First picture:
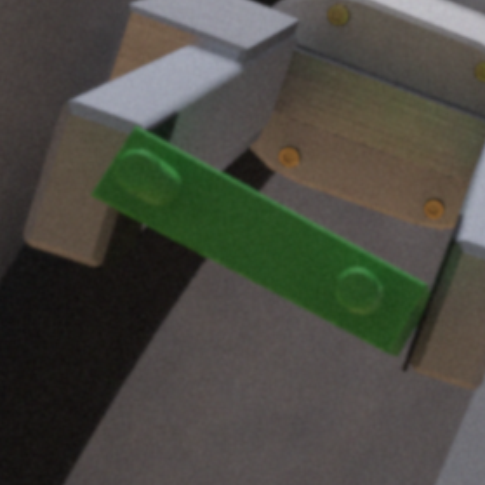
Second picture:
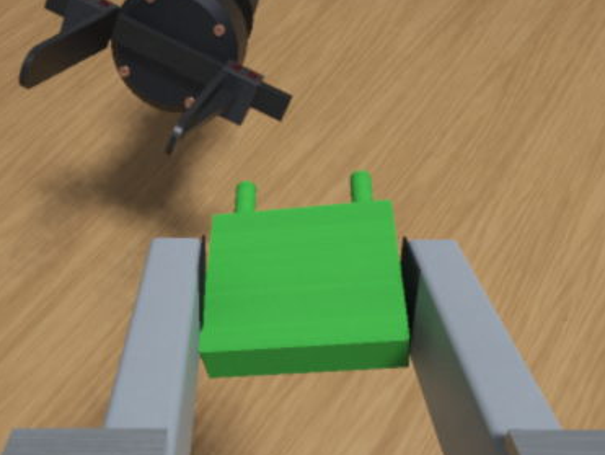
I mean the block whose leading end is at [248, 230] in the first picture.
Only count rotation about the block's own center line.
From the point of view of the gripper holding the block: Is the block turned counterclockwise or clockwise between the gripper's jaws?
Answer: counterclockwise
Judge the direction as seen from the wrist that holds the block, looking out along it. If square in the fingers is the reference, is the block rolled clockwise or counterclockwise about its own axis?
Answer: counterclockwise
